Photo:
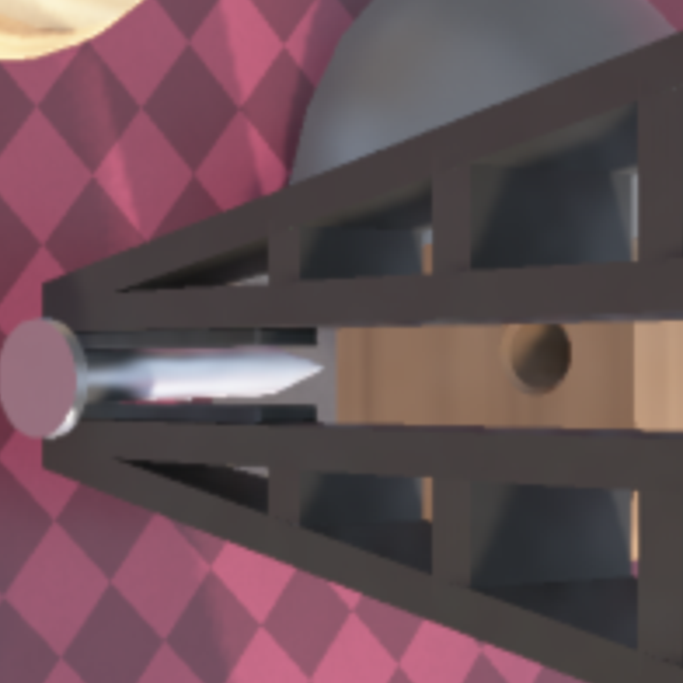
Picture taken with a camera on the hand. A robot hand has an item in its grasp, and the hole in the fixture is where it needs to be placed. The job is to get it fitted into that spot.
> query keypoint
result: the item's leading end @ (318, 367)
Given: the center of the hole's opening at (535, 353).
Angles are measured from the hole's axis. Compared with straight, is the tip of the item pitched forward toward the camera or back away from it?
The tip is pitched back away from the camera.
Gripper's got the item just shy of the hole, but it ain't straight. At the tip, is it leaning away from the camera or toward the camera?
Away
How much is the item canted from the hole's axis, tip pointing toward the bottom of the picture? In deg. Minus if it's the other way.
-1
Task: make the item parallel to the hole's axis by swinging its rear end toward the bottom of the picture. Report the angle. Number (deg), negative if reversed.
-1
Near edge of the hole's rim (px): (566, 352)
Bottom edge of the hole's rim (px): (535, 389)
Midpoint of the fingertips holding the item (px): (71, 375)
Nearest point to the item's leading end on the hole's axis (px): (287, 353)
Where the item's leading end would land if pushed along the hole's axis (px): (568, 365)
